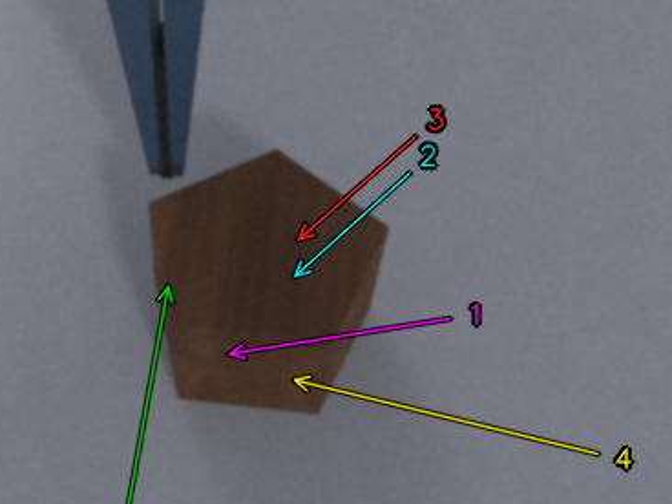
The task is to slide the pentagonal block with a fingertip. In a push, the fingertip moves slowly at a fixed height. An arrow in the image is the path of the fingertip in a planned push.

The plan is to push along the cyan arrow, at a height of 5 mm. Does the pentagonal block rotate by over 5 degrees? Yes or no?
No
